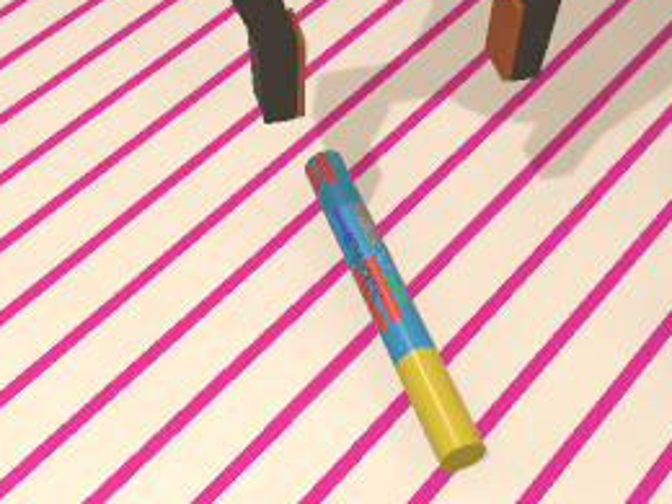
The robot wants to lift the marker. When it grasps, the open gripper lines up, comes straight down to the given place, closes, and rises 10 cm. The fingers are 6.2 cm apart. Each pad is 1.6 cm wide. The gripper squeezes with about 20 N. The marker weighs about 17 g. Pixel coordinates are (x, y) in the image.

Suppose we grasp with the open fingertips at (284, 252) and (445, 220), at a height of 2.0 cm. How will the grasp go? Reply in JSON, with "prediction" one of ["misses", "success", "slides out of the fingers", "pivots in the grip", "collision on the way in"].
{"prediction": "misses"}
